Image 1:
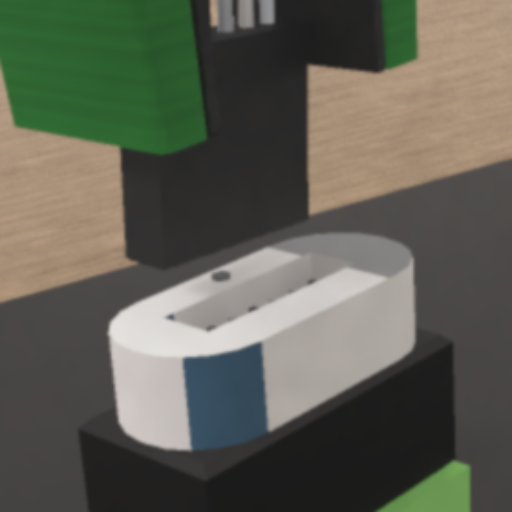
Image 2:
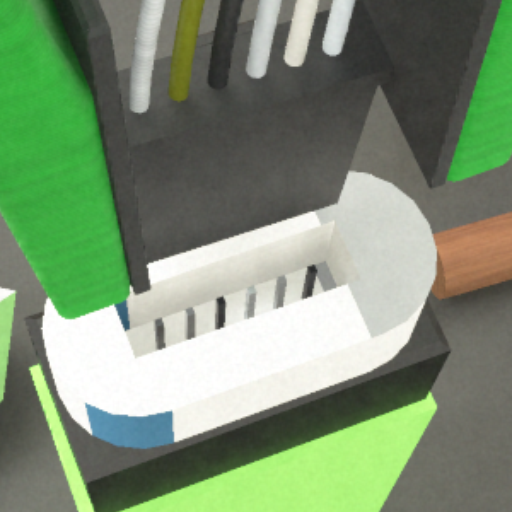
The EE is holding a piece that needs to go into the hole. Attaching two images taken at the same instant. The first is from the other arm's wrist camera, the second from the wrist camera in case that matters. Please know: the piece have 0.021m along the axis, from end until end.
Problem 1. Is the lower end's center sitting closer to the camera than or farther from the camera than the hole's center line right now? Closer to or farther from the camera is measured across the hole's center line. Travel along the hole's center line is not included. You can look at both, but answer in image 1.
farther

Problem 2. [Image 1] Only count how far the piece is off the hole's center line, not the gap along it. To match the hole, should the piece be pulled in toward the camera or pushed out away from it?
Pulled in

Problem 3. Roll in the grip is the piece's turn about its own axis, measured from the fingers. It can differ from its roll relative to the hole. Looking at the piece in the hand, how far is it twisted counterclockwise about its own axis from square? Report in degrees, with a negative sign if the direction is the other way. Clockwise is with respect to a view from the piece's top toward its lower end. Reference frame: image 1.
0

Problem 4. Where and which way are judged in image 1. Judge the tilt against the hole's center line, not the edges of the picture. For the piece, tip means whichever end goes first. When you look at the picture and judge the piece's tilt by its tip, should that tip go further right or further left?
The tip should go further right.

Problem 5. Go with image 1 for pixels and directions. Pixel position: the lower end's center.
(220, 240)

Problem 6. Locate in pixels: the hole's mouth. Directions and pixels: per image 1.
(262, 289)

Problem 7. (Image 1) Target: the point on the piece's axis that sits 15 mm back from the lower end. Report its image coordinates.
(216, 96)

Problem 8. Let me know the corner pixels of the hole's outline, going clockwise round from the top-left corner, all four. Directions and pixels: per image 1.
(163, 317), (310, 252), (355, 263), (208, 331)

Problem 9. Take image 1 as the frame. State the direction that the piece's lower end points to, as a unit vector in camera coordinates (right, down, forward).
[0.01, 0.94, 0.34]

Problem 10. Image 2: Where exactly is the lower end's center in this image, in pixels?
(215, 213)

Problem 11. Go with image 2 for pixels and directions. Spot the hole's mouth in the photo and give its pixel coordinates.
(236, 288)

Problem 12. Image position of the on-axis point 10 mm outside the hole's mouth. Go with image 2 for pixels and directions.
(241, 237)

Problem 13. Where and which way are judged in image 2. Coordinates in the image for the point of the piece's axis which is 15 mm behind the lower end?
(229, 121)

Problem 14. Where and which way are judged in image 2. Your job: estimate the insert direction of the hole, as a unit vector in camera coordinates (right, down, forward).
[-0.03, 0.27, 0.96]

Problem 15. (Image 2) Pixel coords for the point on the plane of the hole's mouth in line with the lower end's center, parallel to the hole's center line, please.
(215, 234)

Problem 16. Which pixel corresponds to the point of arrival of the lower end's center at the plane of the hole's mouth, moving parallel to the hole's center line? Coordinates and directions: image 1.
(223, 278)

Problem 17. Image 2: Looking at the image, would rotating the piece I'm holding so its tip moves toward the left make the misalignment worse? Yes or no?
Yes

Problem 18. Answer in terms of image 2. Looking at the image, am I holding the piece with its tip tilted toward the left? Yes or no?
Yes
